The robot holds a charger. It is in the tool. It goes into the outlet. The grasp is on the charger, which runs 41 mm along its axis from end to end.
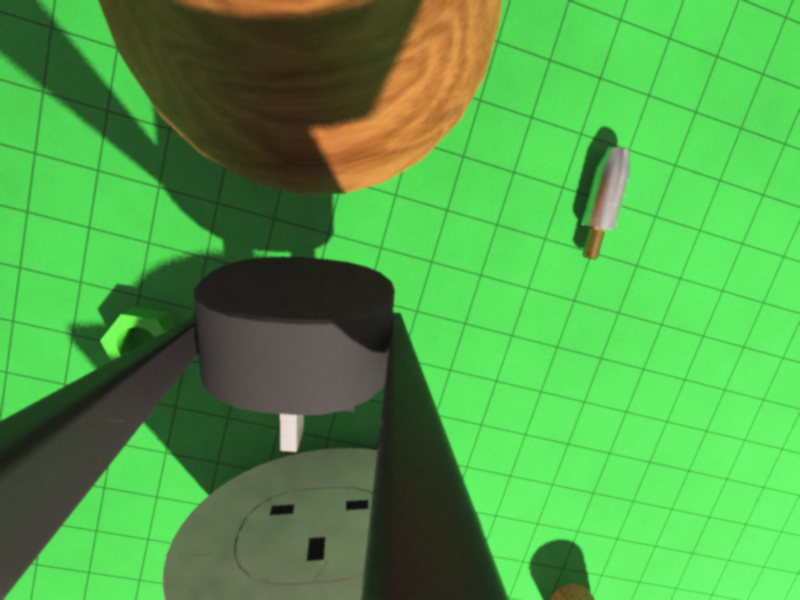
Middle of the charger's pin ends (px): [298, 424]
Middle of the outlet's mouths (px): [318, 529]
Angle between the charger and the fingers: 89°
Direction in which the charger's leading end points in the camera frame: [-0.08, 0.93, 0.36]
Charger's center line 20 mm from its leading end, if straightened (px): [295, 355]
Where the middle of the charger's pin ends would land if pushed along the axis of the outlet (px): [303, 520]

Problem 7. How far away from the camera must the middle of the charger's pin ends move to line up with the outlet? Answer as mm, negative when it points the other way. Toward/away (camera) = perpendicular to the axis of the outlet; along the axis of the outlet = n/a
-5

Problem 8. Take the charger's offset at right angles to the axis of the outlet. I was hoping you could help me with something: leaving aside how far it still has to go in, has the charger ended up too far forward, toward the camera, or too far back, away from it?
back

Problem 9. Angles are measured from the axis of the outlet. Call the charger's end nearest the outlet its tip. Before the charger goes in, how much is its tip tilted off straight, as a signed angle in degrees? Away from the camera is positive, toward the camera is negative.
+9°

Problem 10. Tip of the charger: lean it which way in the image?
Right

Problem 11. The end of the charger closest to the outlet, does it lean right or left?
It leans left.

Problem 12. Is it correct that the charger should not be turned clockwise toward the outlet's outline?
Yes

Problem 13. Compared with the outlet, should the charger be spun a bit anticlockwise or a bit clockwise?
anticlockwise
